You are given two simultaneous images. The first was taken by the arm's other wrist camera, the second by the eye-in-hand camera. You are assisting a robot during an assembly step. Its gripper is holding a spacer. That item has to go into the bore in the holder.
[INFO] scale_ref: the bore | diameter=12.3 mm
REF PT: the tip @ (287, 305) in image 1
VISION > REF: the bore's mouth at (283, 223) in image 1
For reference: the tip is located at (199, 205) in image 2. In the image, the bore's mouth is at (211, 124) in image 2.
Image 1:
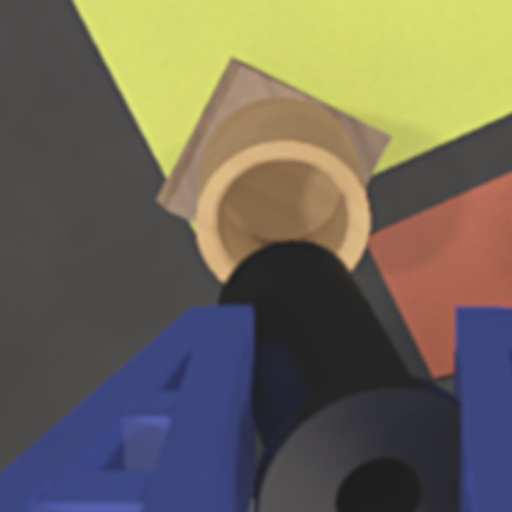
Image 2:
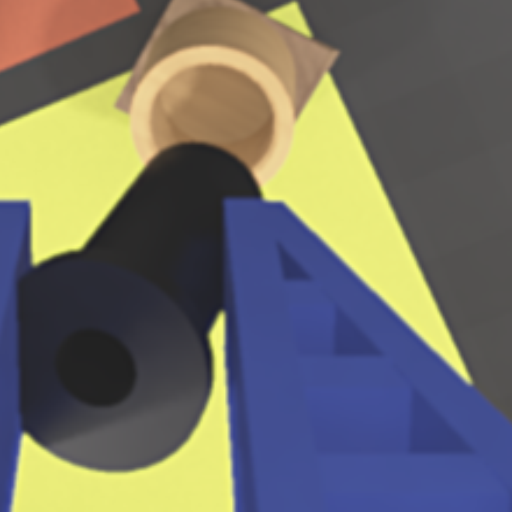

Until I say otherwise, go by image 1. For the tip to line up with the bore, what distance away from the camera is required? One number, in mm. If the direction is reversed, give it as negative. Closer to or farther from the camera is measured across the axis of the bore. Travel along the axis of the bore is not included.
0
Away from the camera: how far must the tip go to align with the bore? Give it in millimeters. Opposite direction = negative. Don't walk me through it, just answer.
0
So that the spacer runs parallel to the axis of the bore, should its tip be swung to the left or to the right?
right
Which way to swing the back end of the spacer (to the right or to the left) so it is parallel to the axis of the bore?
left
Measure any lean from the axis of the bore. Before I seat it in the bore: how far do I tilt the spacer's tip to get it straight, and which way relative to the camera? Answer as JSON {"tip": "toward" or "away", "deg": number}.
{"tip": "away", "deg": 2}
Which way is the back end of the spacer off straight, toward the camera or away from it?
Away from the camera, by 2°.
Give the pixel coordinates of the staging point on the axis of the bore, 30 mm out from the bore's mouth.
(294, 379)
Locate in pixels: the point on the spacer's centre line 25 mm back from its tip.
(365, 470)
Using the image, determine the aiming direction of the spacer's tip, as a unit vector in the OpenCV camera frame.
[-0.27, -0.28, 0.92]
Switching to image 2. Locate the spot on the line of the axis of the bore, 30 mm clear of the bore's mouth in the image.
(186, 267)
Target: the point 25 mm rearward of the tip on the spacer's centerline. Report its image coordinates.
(110, 345)
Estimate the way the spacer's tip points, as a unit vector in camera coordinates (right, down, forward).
[0.27, -0.22, 0.94]
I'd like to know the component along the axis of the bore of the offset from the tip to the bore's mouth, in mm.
18 mm
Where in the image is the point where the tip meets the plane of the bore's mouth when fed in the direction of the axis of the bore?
(213, 127)
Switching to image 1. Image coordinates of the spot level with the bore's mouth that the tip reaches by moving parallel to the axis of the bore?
(281, 220)
